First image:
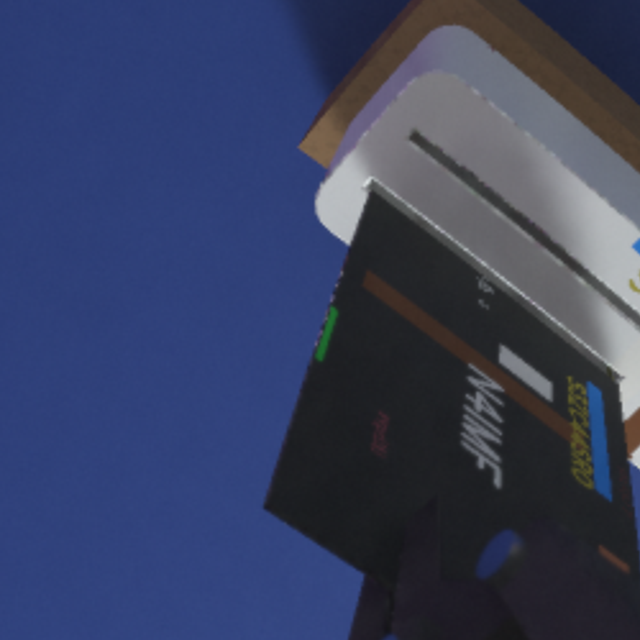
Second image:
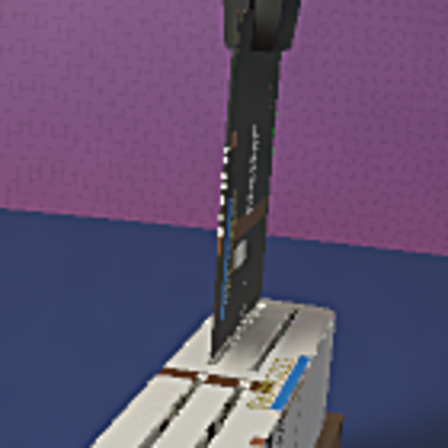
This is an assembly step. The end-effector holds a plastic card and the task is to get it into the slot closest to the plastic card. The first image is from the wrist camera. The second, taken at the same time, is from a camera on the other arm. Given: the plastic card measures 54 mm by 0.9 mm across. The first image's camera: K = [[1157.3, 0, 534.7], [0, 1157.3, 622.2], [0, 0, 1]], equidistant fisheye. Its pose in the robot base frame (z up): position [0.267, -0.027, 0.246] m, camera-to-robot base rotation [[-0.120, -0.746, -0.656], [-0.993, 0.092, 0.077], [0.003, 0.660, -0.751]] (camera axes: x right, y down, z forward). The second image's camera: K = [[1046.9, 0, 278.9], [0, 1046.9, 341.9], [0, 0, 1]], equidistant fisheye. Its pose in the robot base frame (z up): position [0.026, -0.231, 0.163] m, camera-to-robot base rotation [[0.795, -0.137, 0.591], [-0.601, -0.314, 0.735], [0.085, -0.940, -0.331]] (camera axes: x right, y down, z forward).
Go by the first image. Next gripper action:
It's lined up and straight, so guide it straight in.
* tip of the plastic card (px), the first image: [499, 290]
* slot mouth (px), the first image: [498, 284]
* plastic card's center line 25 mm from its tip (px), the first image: [495, 362]
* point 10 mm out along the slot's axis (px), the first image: [497, 310]
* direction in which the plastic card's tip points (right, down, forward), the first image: [0.00, -0.66, 0.75]
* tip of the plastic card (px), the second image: [237, 326]
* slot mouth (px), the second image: [238, 331]
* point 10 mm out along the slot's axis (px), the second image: [240, 296]
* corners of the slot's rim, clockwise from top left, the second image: [257, 304], [262, 305], [216, 364], [209, 362]
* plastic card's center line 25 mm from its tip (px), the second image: [244, 238]
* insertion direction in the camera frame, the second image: [-0.09, 0.94, 0.33]
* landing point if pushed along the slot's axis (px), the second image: [237, 331]
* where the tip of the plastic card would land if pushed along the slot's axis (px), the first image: [499, 286]
